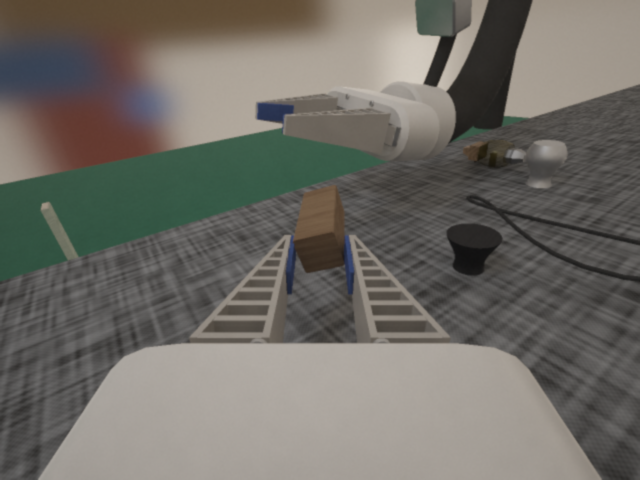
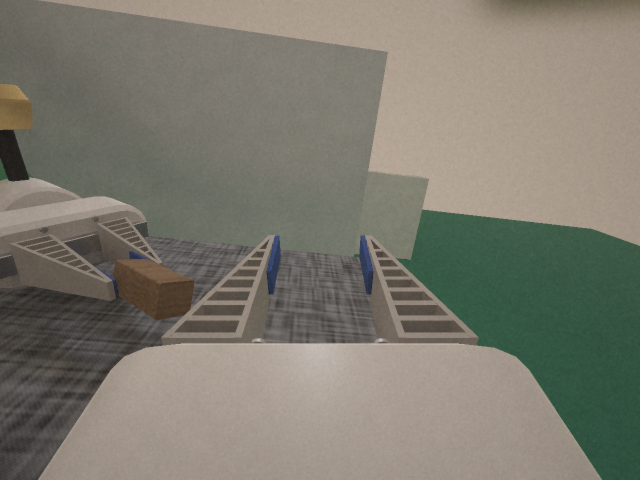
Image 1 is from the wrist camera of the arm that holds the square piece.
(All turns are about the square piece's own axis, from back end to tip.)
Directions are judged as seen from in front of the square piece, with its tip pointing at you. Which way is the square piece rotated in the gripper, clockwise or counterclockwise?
Clockwise

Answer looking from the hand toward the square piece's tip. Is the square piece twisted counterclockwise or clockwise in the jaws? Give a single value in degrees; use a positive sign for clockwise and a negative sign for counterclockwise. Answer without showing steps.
-17
